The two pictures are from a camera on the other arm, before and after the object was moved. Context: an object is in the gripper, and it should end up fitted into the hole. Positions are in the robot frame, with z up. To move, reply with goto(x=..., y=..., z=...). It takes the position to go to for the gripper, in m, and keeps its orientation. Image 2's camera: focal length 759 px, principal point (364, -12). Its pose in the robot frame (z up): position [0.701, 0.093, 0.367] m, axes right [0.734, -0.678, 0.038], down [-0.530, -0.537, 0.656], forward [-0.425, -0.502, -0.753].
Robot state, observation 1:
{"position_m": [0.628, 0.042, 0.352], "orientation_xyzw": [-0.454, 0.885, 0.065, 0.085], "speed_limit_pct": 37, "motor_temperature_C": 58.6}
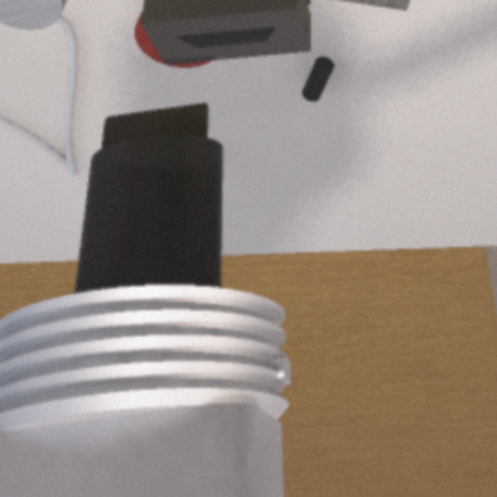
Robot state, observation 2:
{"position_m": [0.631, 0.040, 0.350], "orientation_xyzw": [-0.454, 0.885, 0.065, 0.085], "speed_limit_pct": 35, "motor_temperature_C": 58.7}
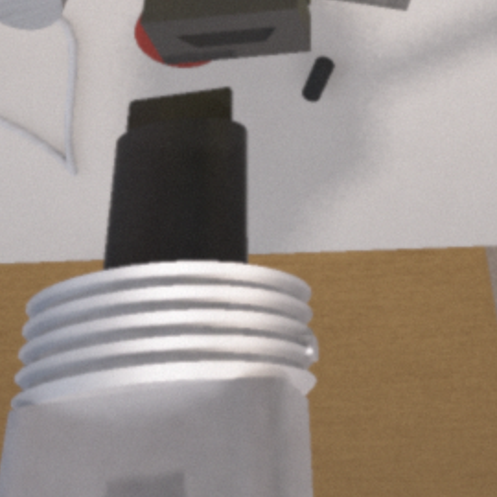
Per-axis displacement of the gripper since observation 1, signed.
[0.003, -0.002, -0.002]
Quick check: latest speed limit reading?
35%
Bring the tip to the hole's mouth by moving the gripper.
goto(x=0.636, y=0.038, z=0.341)
